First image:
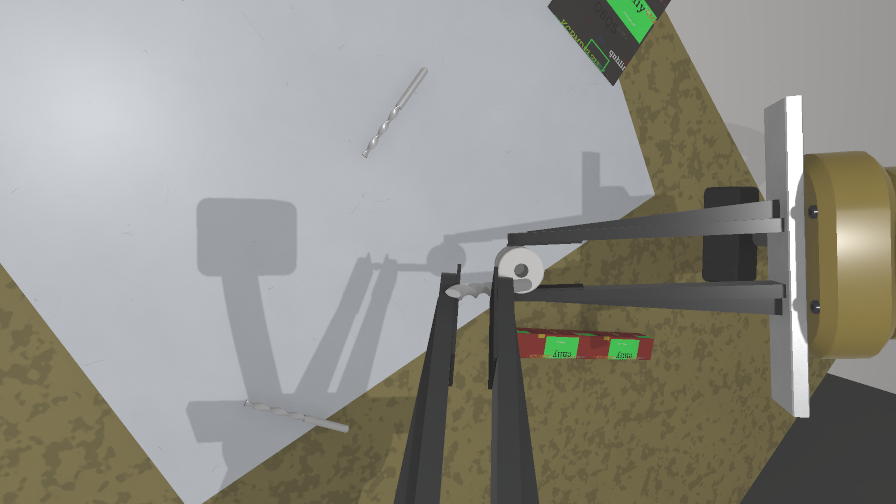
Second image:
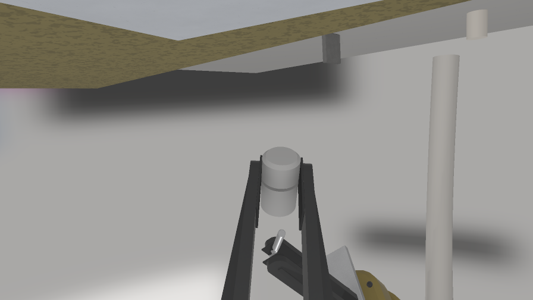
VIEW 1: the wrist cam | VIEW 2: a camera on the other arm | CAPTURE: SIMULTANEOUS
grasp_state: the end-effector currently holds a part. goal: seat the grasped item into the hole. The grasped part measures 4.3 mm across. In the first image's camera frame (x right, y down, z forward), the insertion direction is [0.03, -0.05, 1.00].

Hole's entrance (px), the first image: (521, 270)
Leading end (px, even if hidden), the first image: (526, 284)
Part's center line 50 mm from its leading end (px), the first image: (472, 290)
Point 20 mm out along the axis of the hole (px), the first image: (526, 275)
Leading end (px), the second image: (281, 232)
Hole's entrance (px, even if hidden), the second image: (278, 204)
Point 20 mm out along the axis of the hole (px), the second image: (276, 231)
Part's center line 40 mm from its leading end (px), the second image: (273, 252)
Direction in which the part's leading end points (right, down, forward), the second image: [0.09, -0.53, -0.84]
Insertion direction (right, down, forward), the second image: [0.03, -0.82, -0.57]
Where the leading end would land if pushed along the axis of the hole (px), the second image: (284, 204)
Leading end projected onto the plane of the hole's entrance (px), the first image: (520, 278)
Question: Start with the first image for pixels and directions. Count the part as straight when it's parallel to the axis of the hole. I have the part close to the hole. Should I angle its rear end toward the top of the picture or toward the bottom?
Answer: Bottom
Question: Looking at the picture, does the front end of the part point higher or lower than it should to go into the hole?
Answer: lower
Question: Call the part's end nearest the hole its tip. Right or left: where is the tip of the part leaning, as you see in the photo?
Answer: right
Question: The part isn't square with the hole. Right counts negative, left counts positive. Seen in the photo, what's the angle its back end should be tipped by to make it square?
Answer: -23°
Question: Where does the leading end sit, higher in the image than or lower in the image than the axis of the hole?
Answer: Lower
